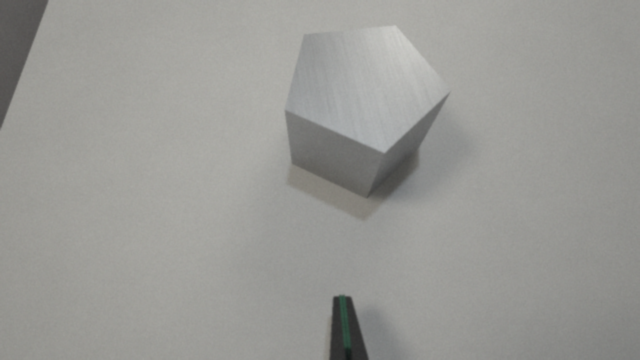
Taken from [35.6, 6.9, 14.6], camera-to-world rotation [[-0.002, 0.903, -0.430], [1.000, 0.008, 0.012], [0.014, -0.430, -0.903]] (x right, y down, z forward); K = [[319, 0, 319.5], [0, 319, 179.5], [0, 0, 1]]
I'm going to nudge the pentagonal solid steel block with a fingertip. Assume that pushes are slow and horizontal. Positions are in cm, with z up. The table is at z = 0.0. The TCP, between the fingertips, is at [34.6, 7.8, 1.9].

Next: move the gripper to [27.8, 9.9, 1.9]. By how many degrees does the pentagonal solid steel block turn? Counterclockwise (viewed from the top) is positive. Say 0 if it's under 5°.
16

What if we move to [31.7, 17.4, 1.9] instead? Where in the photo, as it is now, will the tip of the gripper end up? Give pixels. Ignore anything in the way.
[570, 228]

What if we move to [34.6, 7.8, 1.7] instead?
[341, 302]
